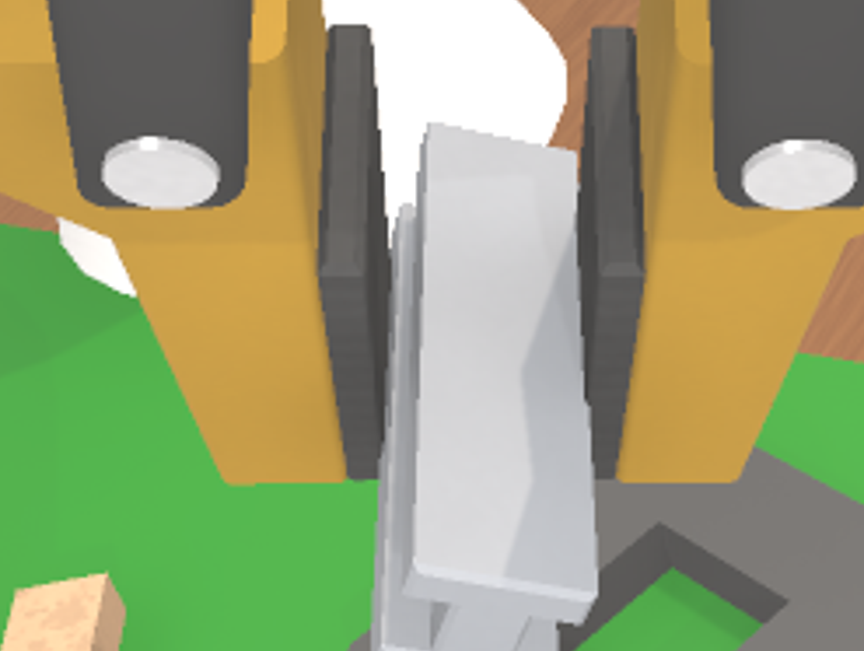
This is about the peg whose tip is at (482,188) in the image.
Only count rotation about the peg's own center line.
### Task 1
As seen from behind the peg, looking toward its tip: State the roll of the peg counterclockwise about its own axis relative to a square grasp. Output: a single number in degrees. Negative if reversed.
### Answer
-15
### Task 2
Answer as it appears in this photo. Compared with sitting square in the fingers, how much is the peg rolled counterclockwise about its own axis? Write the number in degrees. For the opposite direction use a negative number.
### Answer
-15
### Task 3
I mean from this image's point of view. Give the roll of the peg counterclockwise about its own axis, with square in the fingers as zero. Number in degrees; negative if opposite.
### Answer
-15
